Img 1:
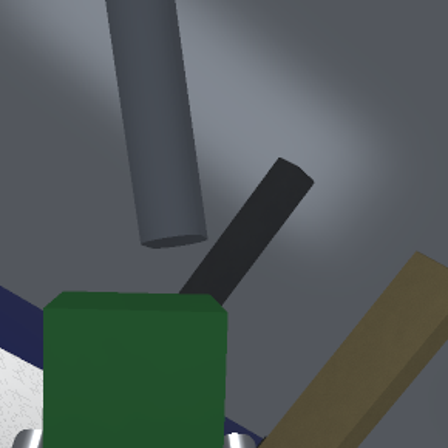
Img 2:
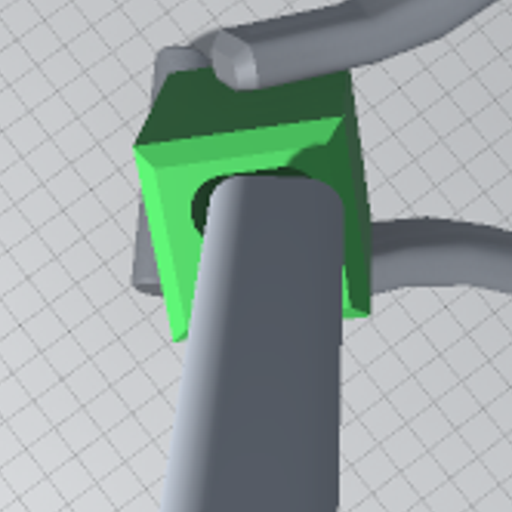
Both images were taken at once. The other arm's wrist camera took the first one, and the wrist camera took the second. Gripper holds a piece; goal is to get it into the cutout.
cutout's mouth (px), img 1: (163, 294)
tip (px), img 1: (175, 241)
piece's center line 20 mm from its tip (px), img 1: (154, 95)
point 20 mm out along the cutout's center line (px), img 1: (167, 151)
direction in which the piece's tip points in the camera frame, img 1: [0.14, 0.98, 0.11]
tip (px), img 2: (276, 211)
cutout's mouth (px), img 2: (256, 207)
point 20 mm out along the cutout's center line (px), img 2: (244, 264)
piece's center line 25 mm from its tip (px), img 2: (265, 327)
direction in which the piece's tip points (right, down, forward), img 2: [0.01, -0.61, 0.79]
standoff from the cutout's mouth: 7.3 mm
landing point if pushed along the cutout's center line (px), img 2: (279, 192)
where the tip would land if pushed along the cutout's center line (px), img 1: (173, 294)
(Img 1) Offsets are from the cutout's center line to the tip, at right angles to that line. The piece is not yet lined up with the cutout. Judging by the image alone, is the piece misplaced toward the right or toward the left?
Toward the right
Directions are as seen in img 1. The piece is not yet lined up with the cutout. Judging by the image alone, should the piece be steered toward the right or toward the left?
Toward the left
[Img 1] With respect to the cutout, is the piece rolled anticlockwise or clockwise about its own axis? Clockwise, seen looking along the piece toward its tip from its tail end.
clockwise
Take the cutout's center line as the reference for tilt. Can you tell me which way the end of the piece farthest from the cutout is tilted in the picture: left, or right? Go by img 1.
Left
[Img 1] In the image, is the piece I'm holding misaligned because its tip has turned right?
Yes
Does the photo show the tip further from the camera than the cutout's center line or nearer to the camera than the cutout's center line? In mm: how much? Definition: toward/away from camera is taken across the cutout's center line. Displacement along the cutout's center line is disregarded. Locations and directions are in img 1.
2.9 mm nearer
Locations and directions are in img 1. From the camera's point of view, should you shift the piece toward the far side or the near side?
The far side
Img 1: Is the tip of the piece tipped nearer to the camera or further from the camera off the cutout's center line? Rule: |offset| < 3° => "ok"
ok
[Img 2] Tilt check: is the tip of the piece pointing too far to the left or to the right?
left
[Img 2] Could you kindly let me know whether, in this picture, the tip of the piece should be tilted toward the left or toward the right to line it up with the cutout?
The tip should be tilted toward the right.
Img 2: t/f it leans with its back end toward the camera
false
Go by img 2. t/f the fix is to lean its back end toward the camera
true
